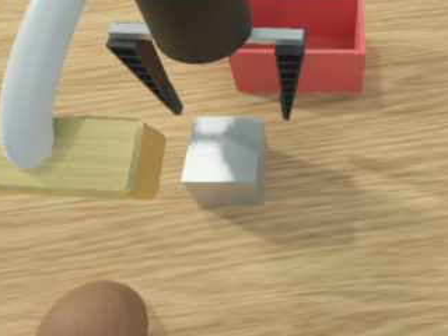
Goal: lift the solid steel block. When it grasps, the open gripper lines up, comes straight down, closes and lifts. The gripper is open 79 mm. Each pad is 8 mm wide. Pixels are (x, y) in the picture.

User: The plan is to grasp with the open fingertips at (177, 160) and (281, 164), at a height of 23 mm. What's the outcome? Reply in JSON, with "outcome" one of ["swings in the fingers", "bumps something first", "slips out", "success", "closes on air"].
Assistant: {"outcome": "success"}
